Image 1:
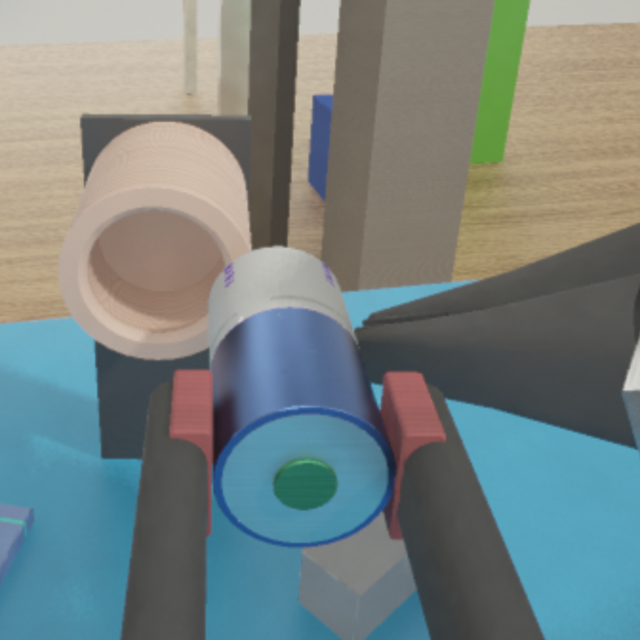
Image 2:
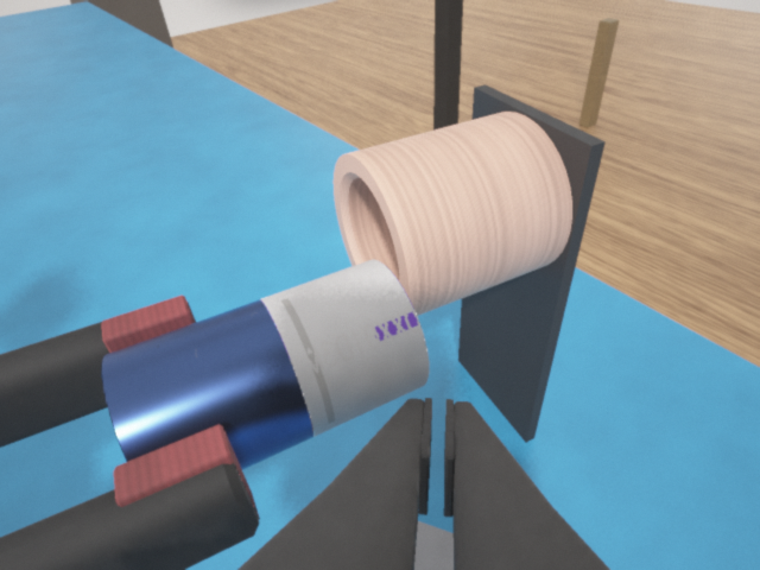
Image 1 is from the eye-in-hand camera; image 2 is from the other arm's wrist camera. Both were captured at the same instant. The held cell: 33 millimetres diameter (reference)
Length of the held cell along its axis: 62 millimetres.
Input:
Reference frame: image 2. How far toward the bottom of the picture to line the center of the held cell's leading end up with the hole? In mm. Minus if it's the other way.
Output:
-23
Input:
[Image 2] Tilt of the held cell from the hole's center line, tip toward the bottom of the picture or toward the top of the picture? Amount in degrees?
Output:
1° up
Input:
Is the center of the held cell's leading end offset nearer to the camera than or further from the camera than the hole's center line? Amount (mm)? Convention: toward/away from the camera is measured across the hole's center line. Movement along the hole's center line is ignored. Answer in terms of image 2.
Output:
20 mm nearer
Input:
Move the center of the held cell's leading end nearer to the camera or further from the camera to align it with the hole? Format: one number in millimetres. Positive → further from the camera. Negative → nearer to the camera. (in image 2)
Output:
20
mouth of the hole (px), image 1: (155, 277)
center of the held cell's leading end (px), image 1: (274, 305)
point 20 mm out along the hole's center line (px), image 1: (149, 319)
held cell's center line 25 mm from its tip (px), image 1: (284, 364)
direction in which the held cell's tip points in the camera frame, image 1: [-0.01, -0.42, 0.91]
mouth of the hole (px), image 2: (367, 241)
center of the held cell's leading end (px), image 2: (395, 323)
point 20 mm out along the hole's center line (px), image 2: (301, 263)
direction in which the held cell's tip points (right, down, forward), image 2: [0.89, -0.34, 0.32]
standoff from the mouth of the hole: 7 mm
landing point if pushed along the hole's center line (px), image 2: (419, 313)
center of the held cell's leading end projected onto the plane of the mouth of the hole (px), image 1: (272, 292)
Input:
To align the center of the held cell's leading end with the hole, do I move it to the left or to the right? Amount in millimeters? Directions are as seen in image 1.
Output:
30 mm left
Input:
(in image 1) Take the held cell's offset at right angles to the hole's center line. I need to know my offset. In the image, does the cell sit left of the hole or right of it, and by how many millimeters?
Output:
Right of it, 30 mm
